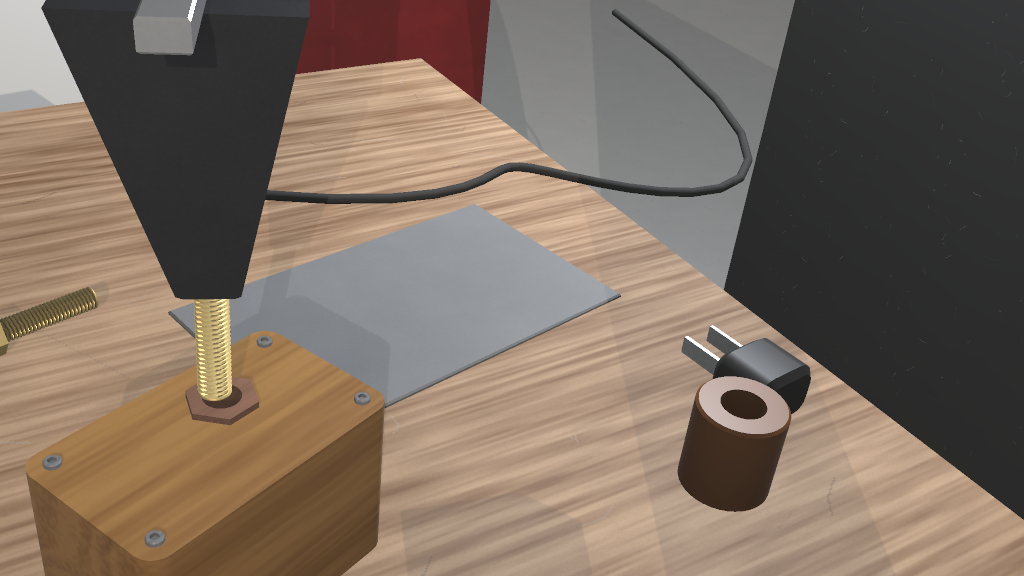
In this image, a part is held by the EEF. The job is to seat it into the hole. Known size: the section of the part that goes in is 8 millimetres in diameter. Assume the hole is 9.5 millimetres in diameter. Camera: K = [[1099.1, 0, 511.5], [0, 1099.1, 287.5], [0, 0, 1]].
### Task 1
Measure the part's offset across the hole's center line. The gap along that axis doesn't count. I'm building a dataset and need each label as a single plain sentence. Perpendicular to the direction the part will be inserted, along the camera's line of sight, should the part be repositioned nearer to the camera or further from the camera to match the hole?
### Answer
It should be repositioned further from the camera.
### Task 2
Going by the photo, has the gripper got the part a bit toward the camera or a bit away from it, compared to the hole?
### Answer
A bit toward the camera, 4 mm.
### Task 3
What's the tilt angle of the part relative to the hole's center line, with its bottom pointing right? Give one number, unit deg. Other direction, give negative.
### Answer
-1
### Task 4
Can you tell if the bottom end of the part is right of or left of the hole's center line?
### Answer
Left
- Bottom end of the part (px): [214, 391]
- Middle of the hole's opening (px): [222, 396]
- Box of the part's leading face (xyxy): [198, 381, 231, 401]
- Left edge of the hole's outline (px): [201, 397]
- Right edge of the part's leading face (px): [231, 390]
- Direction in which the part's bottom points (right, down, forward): [-0.12, 0.83, 0.54]
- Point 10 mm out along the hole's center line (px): [220, 363]
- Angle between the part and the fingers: 2°
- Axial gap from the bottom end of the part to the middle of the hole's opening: 5 mm
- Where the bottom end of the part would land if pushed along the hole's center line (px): [215, 406]
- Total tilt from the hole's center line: 1°
